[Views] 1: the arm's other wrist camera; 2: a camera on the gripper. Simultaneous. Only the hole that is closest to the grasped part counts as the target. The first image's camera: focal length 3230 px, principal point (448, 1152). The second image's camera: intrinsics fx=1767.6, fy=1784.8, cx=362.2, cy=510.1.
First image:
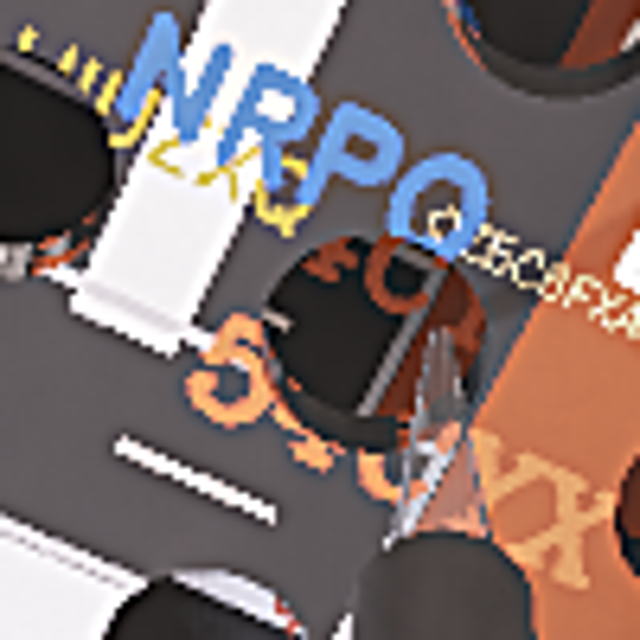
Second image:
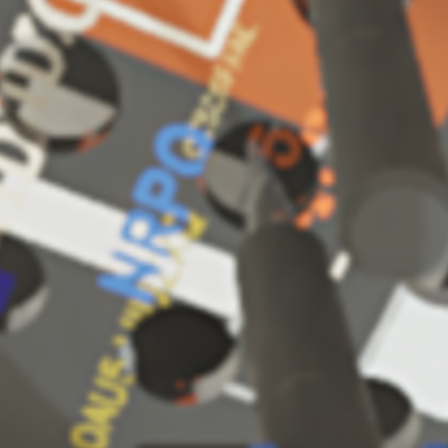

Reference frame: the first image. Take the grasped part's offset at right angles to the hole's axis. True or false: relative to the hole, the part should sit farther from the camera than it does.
True
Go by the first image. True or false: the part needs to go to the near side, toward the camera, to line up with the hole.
False
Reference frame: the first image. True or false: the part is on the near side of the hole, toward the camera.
True
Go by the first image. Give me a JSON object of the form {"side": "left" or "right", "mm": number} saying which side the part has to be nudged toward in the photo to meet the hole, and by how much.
{"side": "left", "mm": 3.8}
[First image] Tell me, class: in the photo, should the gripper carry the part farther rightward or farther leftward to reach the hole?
It should carry it farther leftward.
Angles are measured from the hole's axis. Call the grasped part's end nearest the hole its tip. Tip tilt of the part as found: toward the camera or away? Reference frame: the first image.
As found, the tip is tilted 4° toward the camera.
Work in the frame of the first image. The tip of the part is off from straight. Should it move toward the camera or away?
away
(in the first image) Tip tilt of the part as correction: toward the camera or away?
As correction, the tip should be tilted 4° away from the camera.
